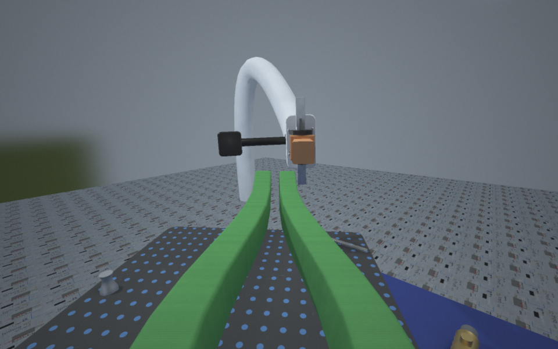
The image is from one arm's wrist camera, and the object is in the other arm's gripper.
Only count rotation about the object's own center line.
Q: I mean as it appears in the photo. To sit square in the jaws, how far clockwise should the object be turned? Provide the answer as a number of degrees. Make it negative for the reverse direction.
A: -1
